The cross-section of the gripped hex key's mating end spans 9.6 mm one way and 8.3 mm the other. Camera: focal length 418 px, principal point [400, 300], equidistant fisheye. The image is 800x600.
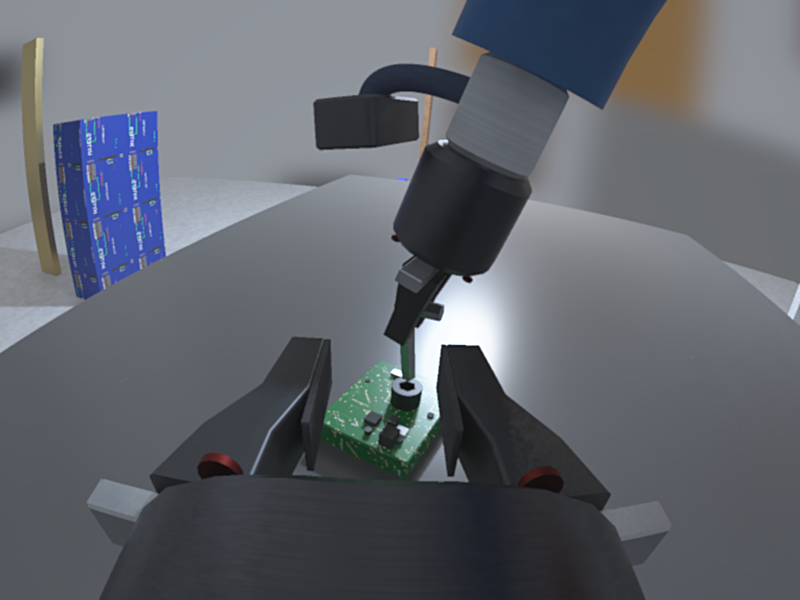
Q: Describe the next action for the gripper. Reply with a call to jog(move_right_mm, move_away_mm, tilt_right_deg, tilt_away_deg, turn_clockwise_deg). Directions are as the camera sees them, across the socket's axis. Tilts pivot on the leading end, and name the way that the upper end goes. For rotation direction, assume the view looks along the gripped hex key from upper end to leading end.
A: jog(0.0, 0.0, 6, 14, 4)

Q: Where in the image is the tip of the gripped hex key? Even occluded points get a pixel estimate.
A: [408, 375]

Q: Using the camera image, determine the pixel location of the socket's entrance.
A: [407, 386]

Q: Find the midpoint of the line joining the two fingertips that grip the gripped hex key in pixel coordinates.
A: [404, 328]

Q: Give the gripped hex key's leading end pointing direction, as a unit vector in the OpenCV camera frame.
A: [0.04, 0.78, 0.63]

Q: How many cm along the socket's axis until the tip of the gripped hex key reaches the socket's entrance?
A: 0.78 cm

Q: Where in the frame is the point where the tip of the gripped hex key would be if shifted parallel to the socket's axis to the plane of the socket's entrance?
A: [407, 386]
